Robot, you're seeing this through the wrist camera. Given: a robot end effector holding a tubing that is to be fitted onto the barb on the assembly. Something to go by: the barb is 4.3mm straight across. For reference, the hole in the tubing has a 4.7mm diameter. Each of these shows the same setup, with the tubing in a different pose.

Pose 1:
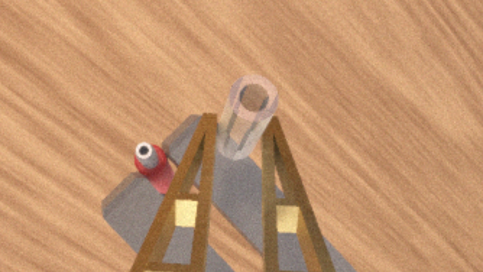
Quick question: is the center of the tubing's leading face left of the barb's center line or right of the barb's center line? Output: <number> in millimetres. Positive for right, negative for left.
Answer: +18.7

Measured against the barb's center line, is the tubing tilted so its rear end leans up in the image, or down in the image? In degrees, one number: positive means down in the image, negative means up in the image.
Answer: -6

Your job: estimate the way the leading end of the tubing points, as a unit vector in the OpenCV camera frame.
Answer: [-0.03, 0.33, 0.94]

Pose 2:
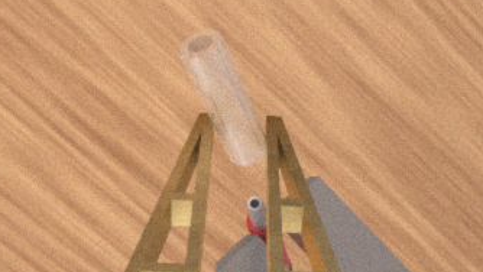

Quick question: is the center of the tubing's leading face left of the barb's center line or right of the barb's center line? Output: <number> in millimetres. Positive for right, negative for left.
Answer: +2.6

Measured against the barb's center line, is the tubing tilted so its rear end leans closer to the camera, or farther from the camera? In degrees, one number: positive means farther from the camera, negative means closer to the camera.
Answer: +29

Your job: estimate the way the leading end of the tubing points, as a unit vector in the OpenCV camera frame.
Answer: [0.39, 0.76, 0.53]

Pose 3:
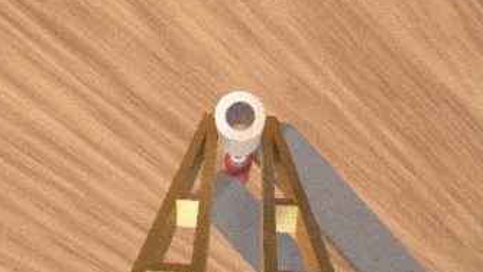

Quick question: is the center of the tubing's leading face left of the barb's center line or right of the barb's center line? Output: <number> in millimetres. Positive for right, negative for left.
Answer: 0.0

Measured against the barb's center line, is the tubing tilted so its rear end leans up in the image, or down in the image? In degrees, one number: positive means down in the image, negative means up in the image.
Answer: 0

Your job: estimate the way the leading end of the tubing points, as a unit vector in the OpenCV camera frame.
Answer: [0.09, 0.19, 0.98]

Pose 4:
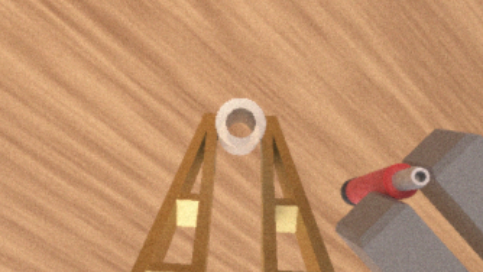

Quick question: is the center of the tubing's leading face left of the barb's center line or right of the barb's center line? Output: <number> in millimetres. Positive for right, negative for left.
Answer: -33.5

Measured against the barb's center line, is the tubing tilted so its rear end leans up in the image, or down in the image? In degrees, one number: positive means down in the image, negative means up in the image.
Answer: +3

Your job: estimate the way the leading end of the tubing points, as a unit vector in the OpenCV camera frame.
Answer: [0.09, 0.14, 0.99]

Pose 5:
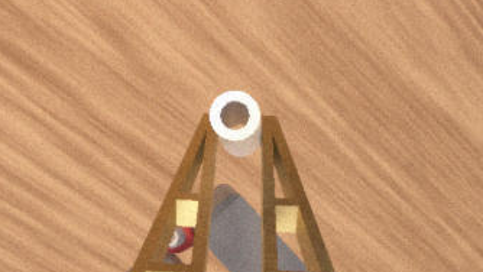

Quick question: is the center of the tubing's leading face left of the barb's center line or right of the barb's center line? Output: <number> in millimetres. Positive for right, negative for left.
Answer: +14.4

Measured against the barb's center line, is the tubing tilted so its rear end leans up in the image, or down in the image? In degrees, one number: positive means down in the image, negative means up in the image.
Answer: 0

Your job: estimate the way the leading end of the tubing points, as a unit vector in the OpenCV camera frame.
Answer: [0.14, 0.19, 0.97]

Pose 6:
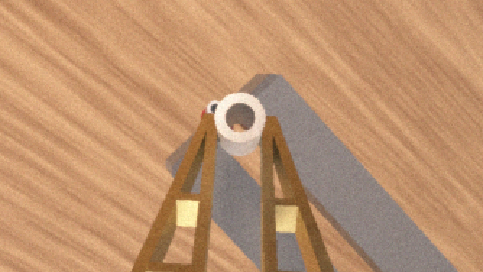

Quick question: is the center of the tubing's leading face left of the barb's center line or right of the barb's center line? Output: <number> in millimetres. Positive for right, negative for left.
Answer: +4.8

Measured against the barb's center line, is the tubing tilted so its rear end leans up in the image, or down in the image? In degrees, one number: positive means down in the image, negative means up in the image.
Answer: 0

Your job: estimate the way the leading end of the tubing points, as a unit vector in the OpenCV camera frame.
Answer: [0.09, 0.18, 0.98]

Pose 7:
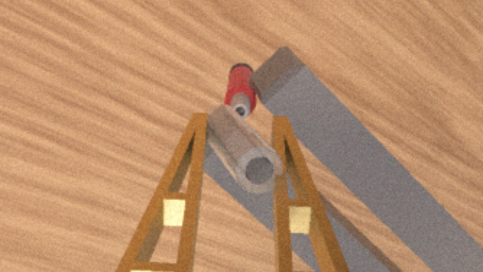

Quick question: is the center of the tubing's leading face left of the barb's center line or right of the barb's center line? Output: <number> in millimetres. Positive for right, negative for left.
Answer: -3.9

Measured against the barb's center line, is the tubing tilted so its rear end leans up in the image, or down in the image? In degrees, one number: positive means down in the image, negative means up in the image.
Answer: +7

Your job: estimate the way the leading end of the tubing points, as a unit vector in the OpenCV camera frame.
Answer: [-0.18, -0.25, 0.95]

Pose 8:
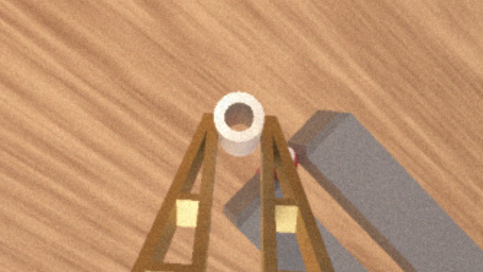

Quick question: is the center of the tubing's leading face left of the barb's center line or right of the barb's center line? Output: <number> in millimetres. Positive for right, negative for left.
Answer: -8.7

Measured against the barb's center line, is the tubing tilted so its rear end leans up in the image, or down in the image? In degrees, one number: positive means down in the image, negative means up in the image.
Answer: 0

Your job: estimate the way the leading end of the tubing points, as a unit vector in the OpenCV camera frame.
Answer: [0.10, 0.18, 0.98]
